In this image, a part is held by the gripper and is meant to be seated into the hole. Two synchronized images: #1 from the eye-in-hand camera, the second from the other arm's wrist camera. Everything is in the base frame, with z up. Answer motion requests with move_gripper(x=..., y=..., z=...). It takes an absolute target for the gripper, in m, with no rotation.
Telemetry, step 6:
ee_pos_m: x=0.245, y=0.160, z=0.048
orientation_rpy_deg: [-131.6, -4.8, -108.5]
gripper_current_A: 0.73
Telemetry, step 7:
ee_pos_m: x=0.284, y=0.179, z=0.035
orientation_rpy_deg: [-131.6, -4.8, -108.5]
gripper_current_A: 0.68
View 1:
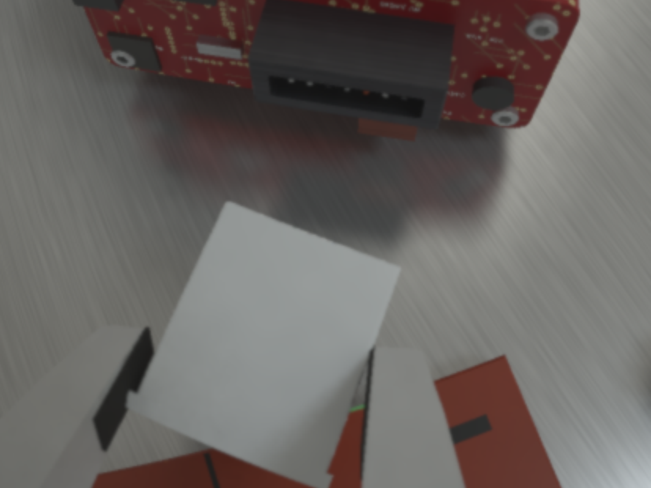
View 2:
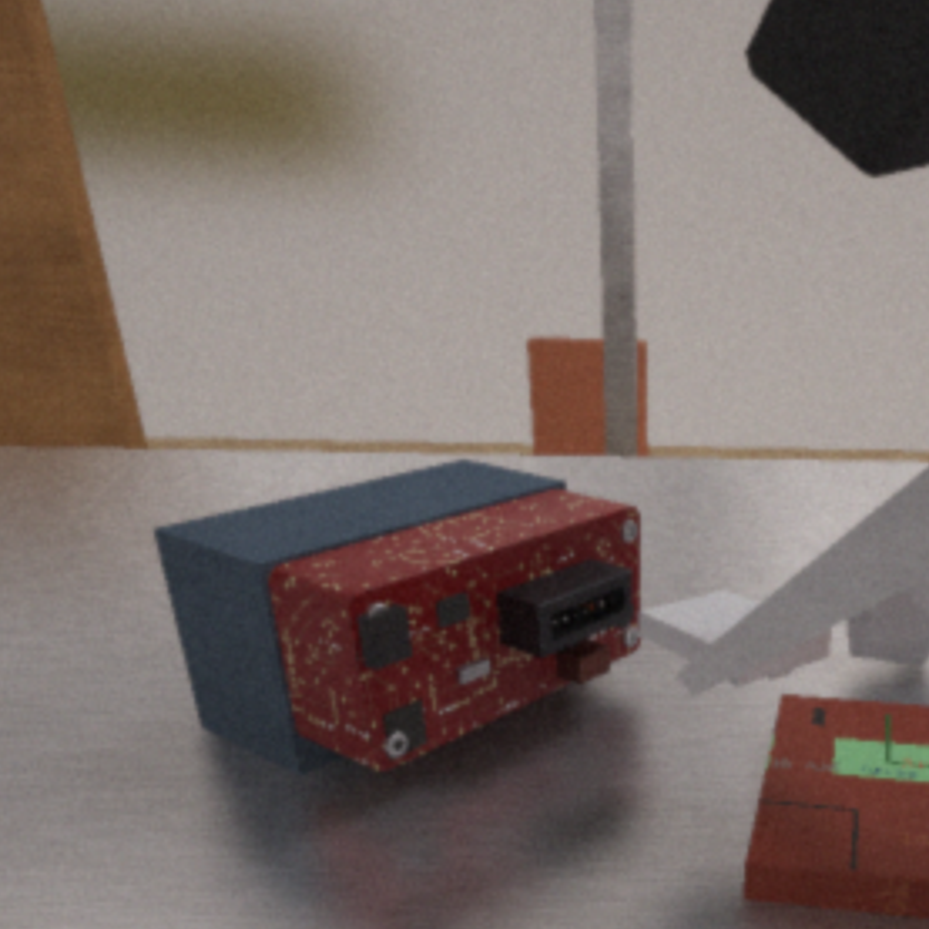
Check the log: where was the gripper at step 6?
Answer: x=0.245, y=0.160, z=0.048
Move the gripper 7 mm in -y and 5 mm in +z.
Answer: move_gripper(x=0.284, y=0.172, z=0.040)
